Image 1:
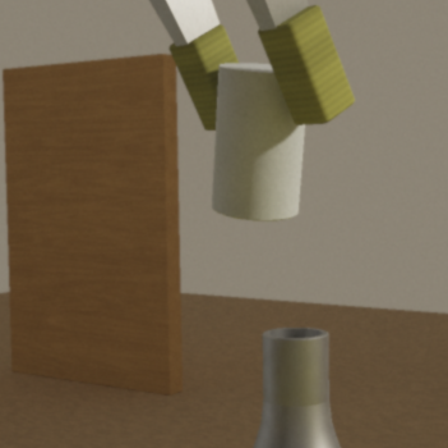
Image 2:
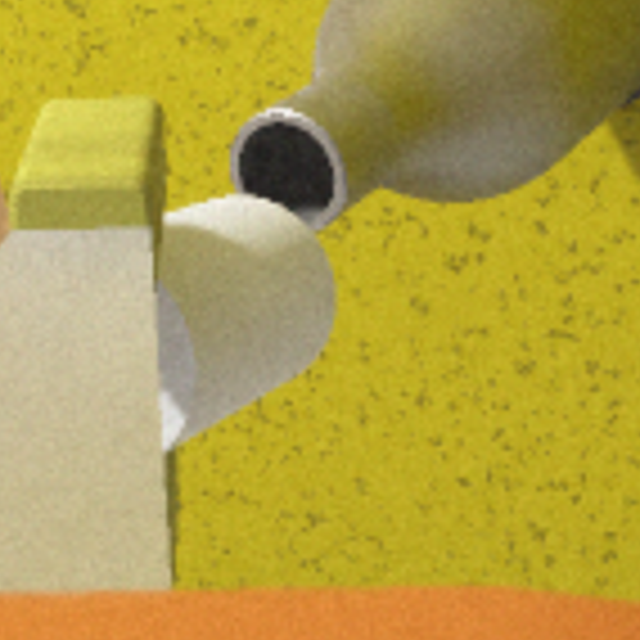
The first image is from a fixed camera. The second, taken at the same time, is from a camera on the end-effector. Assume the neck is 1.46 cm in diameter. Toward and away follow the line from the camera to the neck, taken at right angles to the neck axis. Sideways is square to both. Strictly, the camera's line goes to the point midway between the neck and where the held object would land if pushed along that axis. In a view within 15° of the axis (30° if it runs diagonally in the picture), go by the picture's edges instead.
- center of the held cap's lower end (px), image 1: [254, 210]
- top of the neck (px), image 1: [295, 332]
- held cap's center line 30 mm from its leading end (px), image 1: [264, 68]
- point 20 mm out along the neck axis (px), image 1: [294, 242]
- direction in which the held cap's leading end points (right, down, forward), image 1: [-0.06, 0.97, 0.25]
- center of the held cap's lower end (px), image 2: [246, 291]
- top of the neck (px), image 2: [285, 174]
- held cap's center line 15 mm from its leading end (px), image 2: [175, 322]
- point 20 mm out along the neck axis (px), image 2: [195, 233]
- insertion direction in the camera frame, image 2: [0.48, -0.33, 0.81]
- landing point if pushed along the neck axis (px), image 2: [366, 201]
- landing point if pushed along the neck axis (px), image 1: [256, 337]
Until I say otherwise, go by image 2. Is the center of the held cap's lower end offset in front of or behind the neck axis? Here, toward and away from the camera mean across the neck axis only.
in front
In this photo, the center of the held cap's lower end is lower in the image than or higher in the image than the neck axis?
lower
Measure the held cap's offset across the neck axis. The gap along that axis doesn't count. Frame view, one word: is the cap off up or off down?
down
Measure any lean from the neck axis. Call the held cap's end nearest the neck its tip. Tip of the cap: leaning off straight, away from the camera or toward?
Away
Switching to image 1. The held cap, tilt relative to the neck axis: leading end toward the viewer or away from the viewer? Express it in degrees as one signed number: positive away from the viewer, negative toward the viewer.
11
